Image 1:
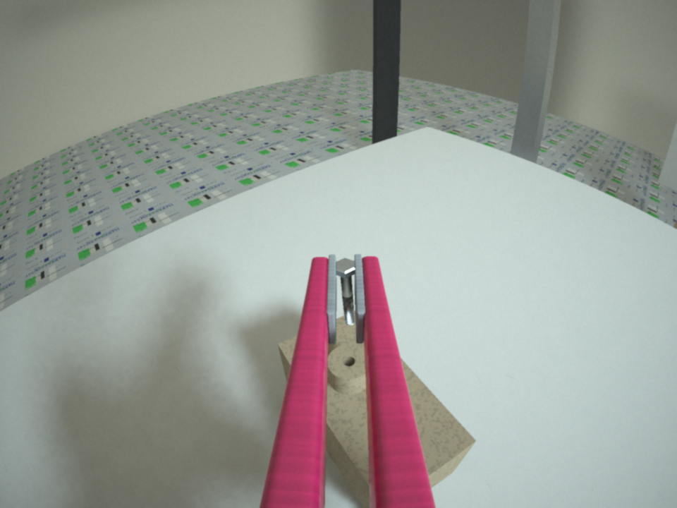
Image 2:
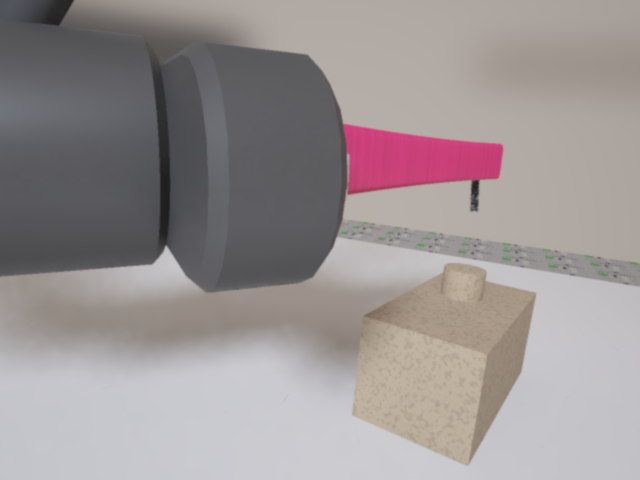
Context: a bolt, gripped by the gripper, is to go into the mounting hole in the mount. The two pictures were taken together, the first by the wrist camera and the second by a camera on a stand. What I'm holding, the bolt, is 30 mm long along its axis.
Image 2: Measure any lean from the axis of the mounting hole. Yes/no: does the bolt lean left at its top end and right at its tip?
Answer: yes

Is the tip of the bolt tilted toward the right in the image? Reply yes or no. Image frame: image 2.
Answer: yes

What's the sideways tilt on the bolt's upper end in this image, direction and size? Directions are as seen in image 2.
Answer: Left, 6.1°
